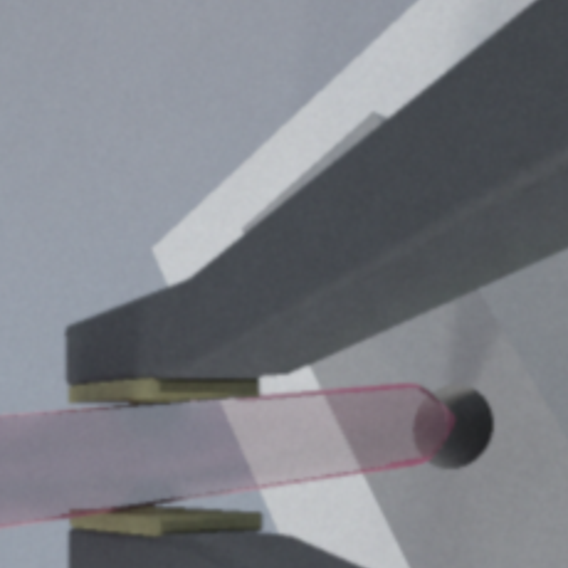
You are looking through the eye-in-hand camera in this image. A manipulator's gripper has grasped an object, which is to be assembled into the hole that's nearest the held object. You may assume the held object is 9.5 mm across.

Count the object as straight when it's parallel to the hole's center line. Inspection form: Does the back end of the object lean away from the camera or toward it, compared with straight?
The back end leans 4.4° toward the camera.
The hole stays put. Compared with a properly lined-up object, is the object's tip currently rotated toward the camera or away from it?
The tip is rotated 4.4° away from the camera.
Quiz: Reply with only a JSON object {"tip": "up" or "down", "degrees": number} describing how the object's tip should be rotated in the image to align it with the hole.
{"tip": "down", "degrees": 9.5}
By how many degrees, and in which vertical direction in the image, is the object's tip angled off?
9.5° up
